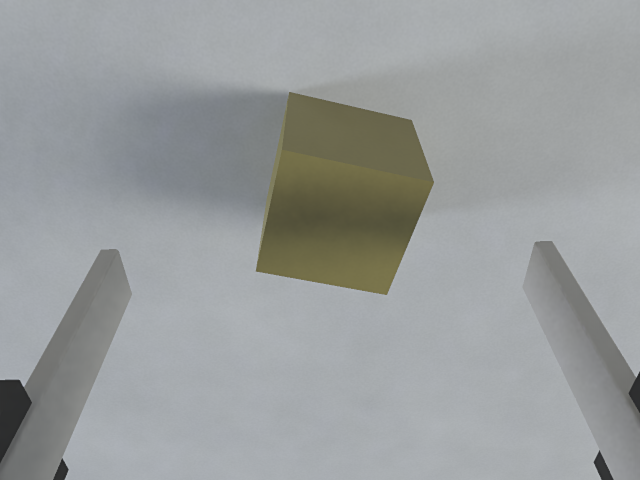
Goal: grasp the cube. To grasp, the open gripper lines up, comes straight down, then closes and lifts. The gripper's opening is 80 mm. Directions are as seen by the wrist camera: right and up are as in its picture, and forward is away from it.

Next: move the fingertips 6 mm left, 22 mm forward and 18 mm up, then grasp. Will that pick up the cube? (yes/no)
yes
